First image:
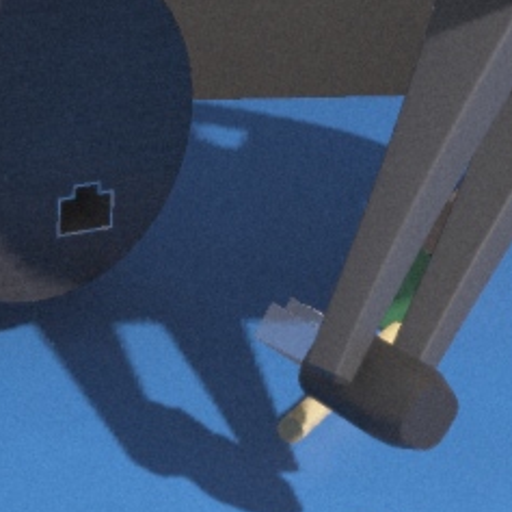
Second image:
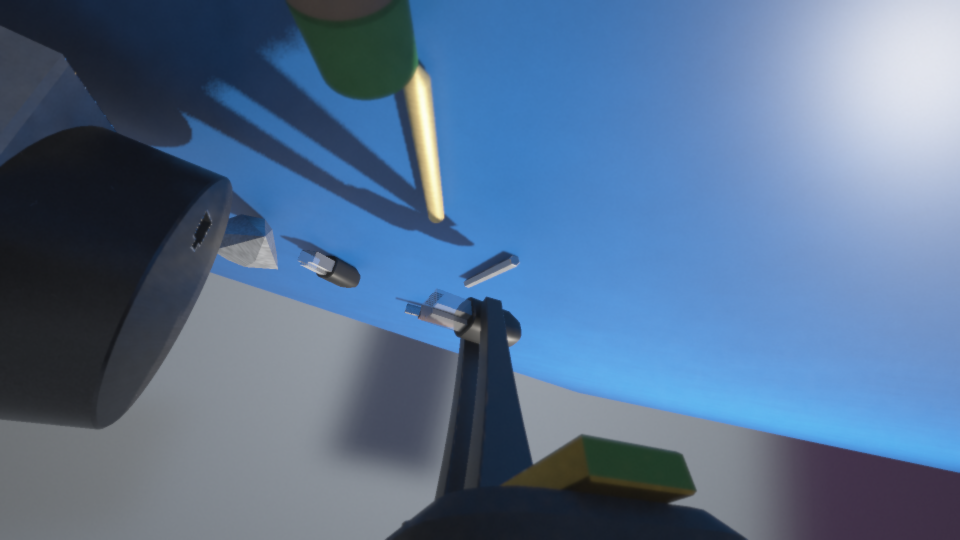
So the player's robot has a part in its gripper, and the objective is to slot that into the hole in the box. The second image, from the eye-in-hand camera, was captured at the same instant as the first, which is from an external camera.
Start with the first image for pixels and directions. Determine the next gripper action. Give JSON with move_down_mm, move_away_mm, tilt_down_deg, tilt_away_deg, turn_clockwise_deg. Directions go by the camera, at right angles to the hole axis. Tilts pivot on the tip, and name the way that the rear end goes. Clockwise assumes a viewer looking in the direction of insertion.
{"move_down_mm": -0.1, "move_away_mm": -0.1, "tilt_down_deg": -1, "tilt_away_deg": 1, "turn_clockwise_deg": -31}
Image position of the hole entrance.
(85, 213)
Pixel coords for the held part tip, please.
(284, 330)
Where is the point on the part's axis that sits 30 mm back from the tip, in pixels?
(391, 395)
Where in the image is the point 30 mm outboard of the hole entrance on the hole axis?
(165, 260)
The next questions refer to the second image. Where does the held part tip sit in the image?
(428, 304)
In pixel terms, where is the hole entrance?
(203, 228)
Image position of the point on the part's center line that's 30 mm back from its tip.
(494, 327)
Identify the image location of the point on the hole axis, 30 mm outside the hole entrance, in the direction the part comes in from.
(318, 267)
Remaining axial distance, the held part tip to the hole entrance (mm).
68 mm
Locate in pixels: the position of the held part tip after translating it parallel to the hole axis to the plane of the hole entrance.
(203, 228)
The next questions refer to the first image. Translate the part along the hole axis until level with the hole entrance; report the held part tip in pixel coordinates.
(85, 213)
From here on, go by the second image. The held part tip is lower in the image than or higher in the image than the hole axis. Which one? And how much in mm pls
0 mm
